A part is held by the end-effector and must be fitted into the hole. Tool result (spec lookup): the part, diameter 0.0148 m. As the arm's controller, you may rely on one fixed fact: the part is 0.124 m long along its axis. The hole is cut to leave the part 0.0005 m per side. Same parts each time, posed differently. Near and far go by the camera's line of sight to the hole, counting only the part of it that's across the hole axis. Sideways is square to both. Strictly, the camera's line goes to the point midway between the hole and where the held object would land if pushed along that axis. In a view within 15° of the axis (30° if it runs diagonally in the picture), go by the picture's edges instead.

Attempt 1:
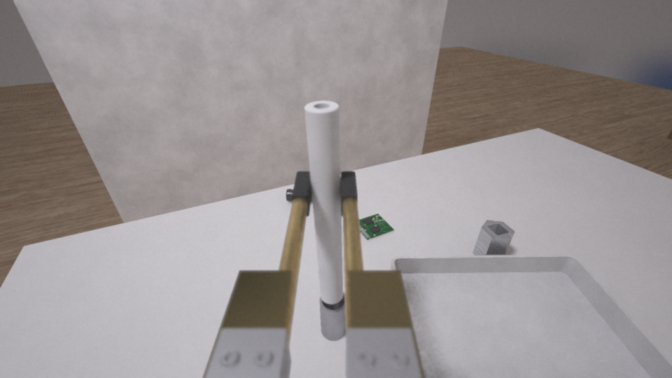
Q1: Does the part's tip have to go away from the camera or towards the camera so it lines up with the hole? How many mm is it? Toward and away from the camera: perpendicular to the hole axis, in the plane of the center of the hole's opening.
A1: 4 mm away

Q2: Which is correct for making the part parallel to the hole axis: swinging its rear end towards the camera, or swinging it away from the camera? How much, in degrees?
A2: 0°

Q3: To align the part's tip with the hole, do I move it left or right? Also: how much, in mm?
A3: 1 mm right
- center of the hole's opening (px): (333, 300)
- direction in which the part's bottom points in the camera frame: [0.03, 0.83, 0.56]

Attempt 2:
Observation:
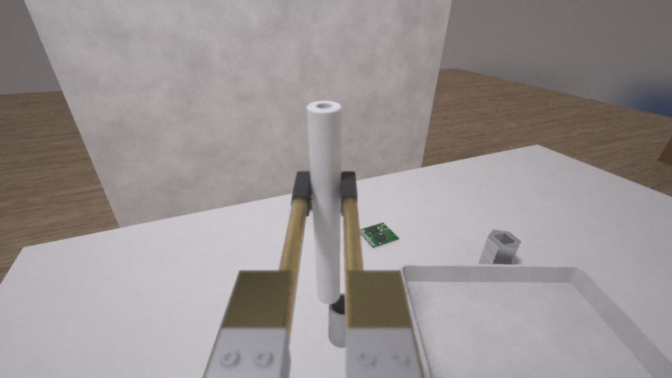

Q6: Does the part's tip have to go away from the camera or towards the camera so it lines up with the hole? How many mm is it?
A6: 2 mm away

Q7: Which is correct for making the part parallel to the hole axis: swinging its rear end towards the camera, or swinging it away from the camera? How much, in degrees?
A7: 3° away

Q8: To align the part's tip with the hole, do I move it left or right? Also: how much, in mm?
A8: 10 mm right
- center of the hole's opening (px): (343, 304)
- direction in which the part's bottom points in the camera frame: [0.00, 0.83, 0.56]

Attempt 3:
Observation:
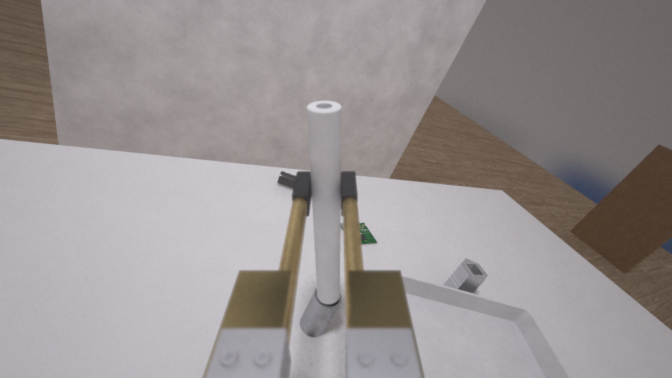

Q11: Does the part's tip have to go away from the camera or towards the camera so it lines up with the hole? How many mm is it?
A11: 2 mm away

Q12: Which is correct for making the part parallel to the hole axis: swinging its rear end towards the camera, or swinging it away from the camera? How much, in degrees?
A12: 9° away

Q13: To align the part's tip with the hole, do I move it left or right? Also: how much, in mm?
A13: 0 mm
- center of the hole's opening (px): (328, 295)
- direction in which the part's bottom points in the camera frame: [0.00, 0.83, 0.56]

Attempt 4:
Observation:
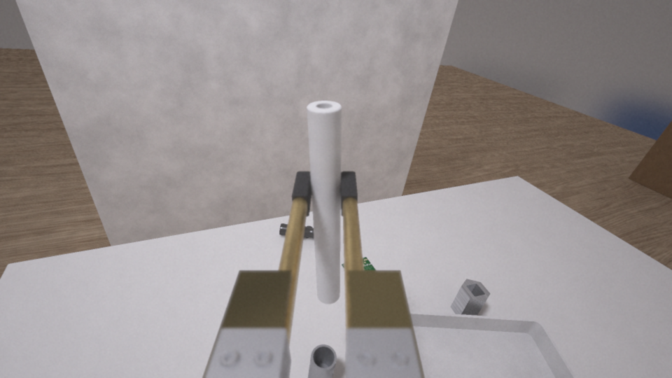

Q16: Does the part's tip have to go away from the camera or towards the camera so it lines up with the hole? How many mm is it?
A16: 8 mm towards

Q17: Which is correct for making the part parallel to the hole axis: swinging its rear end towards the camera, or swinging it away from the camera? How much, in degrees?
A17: 1° away

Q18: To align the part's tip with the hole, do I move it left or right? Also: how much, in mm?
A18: 4 mm right
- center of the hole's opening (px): (323, 357)
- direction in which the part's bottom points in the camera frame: [0.00, 0.83, 0.56]

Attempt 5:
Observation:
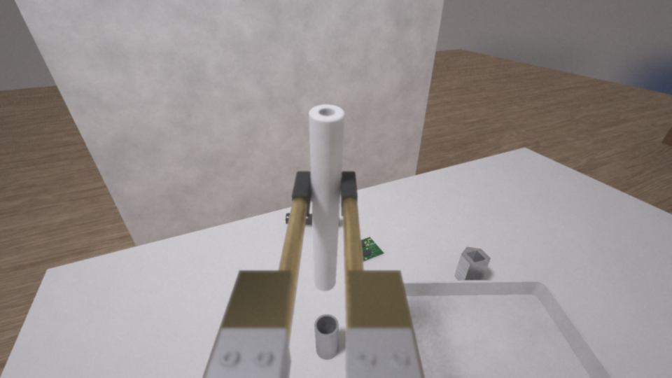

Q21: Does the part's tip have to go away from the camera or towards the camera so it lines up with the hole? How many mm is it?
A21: 3 mm away

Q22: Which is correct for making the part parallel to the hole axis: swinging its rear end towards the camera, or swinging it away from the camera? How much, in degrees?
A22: 7° away

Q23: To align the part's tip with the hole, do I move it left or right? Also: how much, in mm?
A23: 0 mm
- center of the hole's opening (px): (326, 324)
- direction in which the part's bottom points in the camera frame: [-0.03, 0.75, 0.66]

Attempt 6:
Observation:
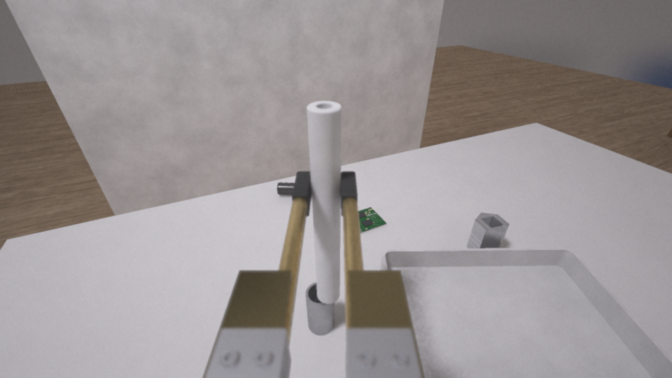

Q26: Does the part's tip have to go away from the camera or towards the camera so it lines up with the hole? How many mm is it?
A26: 2 mm away

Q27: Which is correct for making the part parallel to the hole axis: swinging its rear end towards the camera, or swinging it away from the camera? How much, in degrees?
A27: 0°

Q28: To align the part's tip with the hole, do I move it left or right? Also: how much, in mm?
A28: 6 mm left
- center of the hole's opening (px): (319, 293)
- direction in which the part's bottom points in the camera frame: [0.00, 0.83, 0.56]

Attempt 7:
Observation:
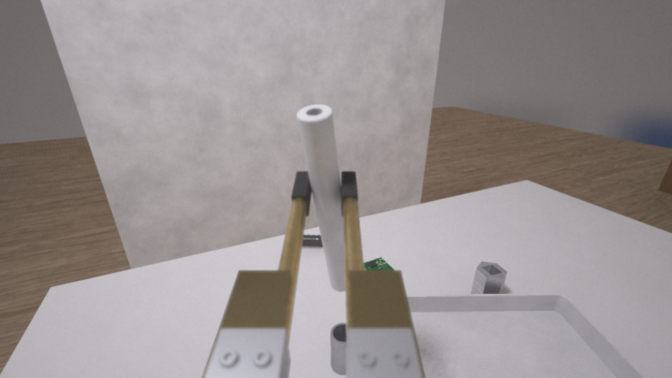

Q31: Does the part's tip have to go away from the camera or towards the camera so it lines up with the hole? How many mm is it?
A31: 2 mm away

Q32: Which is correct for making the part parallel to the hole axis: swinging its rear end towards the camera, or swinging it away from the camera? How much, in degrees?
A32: 17° away

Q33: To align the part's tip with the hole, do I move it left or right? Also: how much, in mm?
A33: 2 mm right
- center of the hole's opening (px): (343, 332)
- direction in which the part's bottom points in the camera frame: [0.10, 0.76, 0.65]

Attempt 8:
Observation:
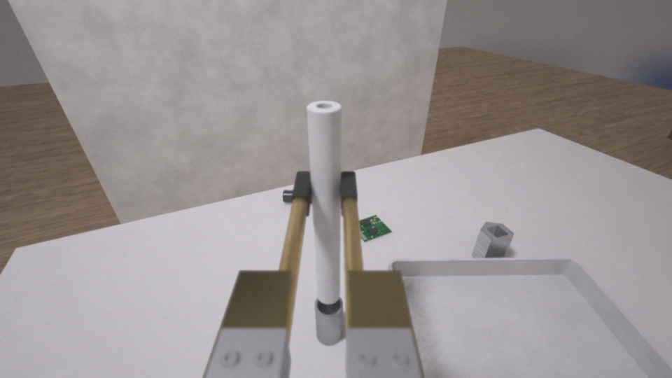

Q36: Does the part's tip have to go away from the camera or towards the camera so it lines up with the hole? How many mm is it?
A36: 0 mm

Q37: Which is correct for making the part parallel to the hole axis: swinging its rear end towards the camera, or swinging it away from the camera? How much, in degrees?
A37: 0°

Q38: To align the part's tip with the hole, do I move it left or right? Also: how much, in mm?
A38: 0 mm
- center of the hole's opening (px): (328, 304)
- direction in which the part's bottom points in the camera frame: [0.00, 0.83, 0.56]
